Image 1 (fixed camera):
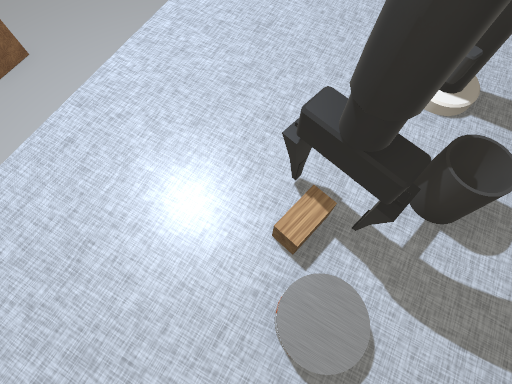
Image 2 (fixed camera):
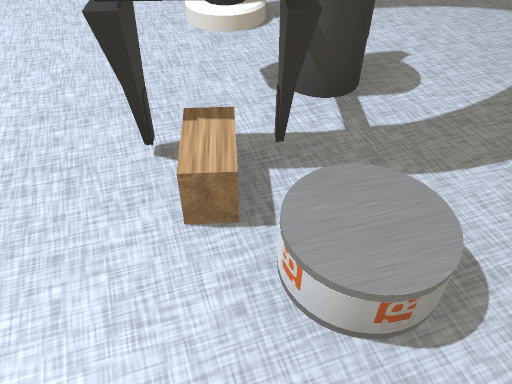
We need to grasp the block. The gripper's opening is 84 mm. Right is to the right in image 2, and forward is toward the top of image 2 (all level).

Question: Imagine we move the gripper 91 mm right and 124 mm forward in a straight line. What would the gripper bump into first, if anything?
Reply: The mug
